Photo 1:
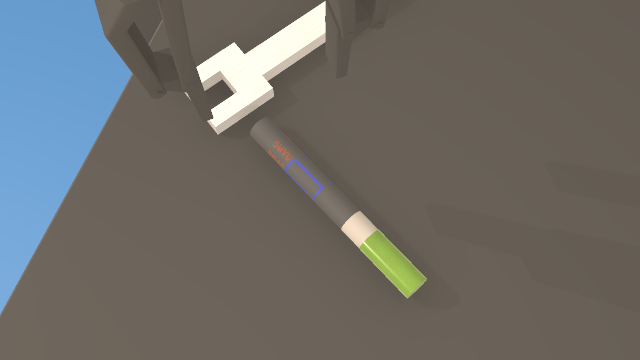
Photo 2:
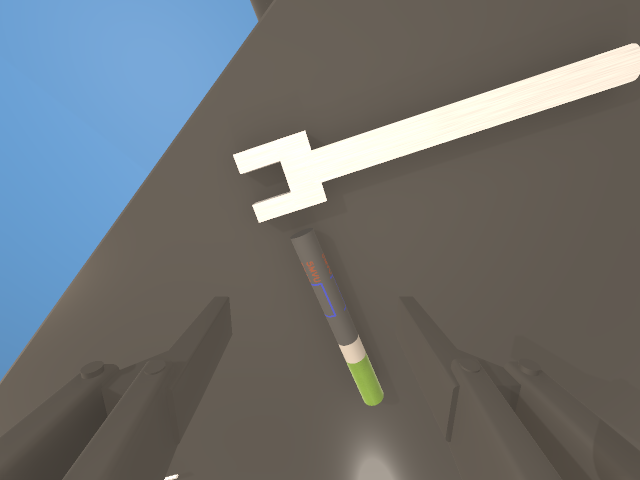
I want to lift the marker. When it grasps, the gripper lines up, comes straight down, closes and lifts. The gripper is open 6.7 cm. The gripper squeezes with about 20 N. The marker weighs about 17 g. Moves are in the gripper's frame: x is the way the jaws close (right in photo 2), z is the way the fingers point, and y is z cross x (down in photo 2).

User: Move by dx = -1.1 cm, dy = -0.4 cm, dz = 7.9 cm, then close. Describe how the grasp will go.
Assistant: It's held firmly, and lifts cleanly.

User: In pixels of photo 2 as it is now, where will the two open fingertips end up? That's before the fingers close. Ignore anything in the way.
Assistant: (247, 248) and (348, 248)

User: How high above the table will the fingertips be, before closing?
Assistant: 0.6 cm

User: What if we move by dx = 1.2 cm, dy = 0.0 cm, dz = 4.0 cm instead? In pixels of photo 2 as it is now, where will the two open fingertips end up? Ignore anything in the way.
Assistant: (274, 277) and (399, 277)

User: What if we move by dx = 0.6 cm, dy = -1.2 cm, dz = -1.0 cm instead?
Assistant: (238, 301) and (424, 301)
